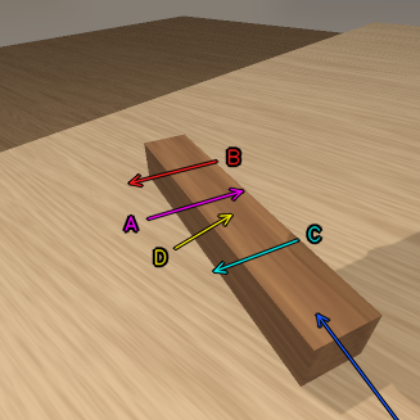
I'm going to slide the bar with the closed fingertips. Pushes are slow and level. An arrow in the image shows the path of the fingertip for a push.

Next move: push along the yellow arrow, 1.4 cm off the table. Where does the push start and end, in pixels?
From [175, 248] to [230, 215]

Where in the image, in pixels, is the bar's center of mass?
[224, 220]

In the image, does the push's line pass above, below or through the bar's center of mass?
Through it

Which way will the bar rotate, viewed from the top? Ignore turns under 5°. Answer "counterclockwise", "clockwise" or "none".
none
